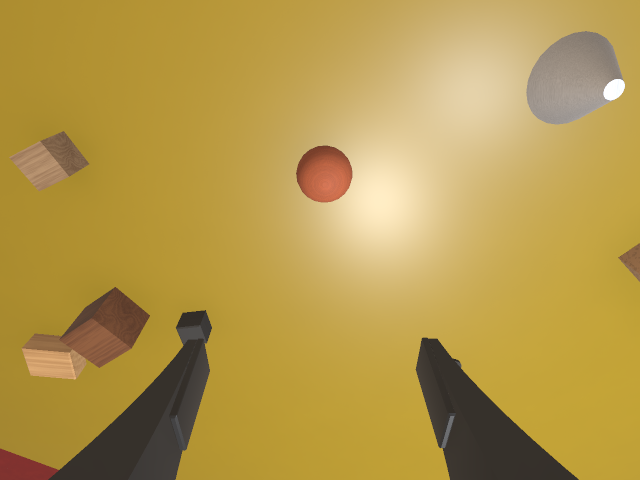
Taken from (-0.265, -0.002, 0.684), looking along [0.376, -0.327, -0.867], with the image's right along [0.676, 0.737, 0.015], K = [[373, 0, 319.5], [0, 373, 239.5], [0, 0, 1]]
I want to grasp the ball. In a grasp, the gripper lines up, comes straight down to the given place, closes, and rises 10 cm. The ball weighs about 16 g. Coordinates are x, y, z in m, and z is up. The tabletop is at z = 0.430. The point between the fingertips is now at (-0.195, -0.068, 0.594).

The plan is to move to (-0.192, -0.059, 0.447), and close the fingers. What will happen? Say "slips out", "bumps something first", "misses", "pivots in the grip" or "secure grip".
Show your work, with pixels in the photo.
Open fingertips: (272, 184) and (378, 184)
Their height above the table: 0.017 m
Way in: clear.
The fingers overlap it by 0.019 m from their tips.
Width at the pads: 0.036 m
Once gripped, the pads press on it head-on.
Weight: about 16 g
Center of mass: (324, 174), 0.007 m horizontally from the middle of where it's gripped
The pads can hold that.
Answer: secure grip
